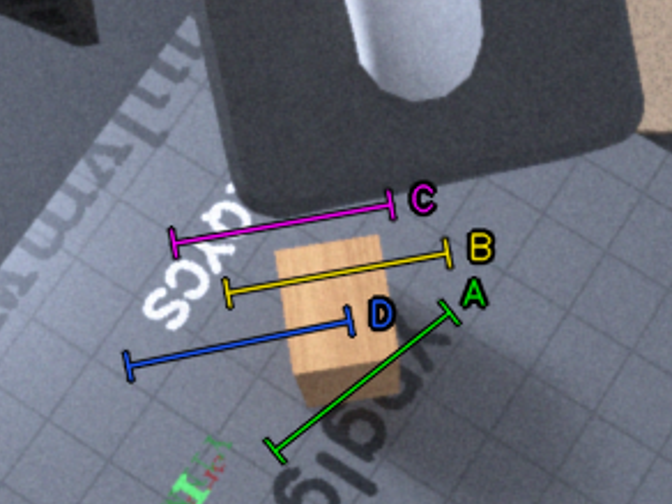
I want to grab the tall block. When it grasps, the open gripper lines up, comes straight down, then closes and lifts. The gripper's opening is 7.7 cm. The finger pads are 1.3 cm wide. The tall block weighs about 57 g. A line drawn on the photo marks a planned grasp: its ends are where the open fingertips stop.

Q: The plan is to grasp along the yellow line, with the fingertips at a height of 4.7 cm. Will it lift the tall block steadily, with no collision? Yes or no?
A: Yes
